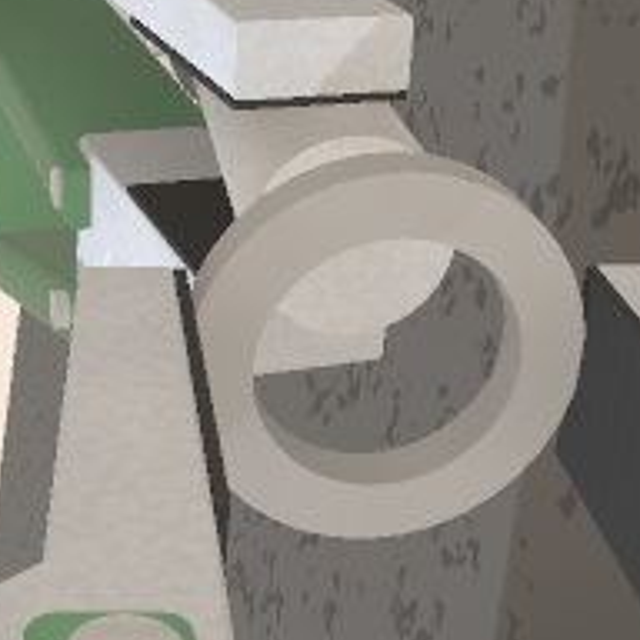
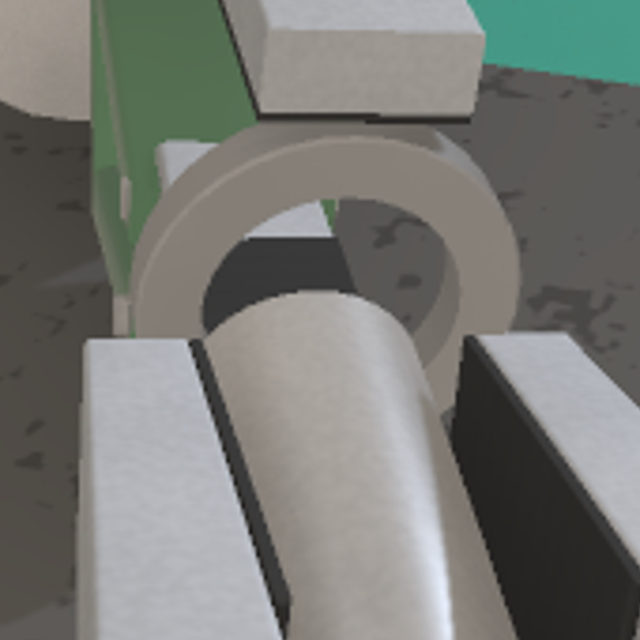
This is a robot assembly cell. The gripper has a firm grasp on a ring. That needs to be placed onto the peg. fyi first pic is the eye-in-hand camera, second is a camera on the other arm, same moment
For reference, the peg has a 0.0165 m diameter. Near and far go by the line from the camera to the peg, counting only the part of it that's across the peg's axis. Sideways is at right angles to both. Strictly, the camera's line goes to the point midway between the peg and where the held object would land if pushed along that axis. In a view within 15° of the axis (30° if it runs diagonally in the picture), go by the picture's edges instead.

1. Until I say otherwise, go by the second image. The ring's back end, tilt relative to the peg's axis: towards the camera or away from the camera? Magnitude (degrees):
Away, 0.7°
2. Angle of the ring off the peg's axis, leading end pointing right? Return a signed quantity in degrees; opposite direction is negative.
0.0
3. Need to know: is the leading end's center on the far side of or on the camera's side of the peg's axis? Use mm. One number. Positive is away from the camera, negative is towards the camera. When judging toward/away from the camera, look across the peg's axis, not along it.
1.7
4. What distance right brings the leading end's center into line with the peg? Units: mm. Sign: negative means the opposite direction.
-3.7
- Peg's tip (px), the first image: (353, 237)
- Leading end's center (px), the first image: (376, 339)
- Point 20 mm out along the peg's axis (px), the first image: (412, 357)
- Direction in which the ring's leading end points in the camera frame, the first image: [0.00, -0.33, 0.95]
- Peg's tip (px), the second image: (300, 390)
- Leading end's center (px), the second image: (332, 311)
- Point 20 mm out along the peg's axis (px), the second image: (255, 225)
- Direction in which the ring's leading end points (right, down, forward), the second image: [0.00, 0.54, -0.84]
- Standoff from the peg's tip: 9.2 mm
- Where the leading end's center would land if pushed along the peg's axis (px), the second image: (357, 393)
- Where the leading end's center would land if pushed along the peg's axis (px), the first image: (353, 286)
